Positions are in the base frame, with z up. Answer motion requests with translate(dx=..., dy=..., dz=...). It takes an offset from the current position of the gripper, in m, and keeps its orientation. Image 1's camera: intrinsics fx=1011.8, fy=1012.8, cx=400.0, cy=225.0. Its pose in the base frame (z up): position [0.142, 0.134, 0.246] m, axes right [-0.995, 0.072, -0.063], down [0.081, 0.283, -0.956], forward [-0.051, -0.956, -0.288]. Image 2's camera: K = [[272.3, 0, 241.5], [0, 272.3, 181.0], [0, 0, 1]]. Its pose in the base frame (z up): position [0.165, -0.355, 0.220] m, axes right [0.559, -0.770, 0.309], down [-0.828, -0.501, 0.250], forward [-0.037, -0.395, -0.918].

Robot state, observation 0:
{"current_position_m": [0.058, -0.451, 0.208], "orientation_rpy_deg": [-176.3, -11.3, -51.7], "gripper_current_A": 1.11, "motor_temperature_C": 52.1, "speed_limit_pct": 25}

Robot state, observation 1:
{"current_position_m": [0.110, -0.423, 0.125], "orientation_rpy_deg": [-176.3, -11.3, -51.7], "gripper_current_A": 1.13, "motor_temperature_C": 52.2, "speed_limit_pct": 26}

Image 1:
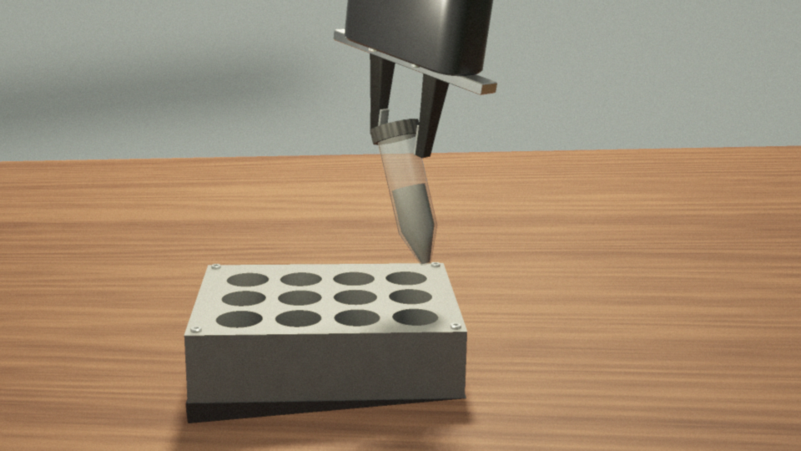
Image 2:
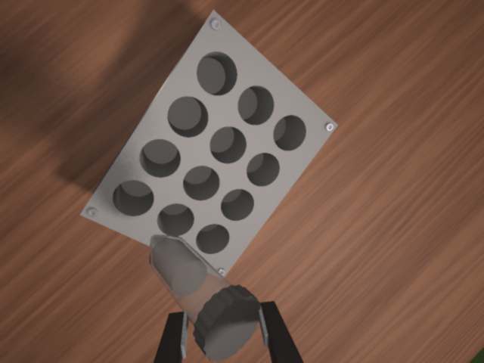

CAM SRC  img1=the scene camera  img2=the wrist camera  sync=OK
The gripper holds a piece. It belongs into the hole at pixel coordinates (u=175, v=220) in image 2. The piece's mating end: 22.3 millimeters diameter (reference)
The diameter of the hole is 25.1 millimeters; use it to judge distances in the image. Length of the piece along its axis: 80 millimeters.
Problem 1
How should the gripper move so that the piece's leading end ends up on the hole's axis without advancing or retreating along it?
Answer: translate(dx=0.007, dy=-0.011, dz=0.001)
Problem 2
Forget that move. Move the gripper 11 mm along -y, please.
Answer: translate(dx=0.000, dy=-0.011, dz=0.000)
